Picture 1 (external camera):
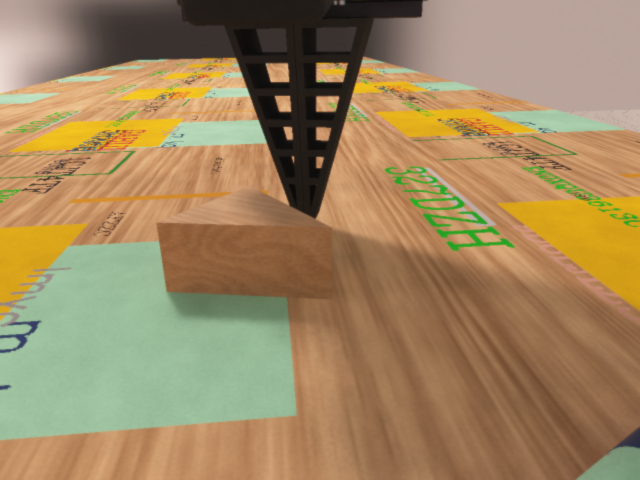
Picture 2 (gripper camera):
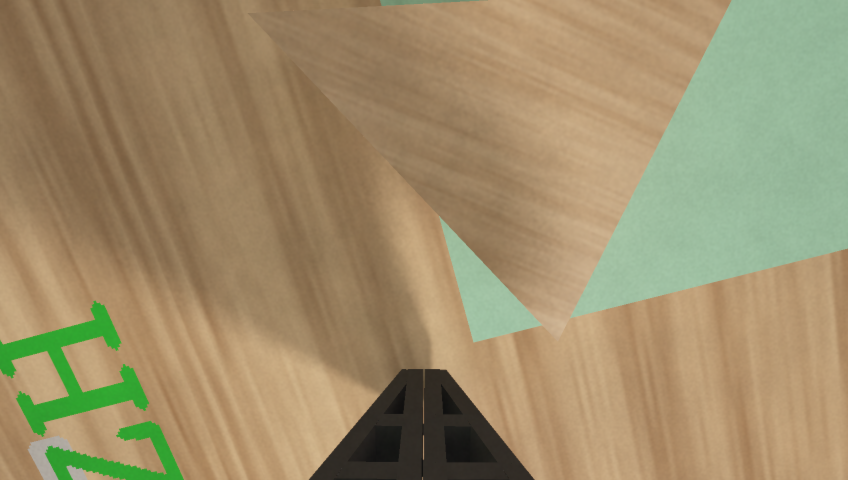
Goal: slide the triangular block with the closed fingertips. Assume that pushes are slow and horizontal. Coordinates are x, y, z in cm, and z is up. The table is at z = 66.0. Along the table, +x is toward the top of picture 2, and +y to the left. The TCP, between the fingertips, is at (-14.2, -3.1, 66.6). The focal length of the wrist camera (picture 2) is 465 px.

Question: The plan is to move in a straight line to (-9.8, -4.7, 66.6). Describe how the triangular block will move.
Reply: It slides, and turns counterclockwise by about 40° (seen from above).

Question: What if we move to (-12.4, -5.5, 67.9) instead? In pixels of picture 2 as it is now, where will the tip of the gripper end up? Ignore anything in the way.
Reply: (568, 346)

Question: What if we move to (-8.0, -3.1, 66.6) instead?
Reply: (423, 68)

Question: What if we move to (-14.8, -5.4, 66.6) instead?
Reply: (540, 428)
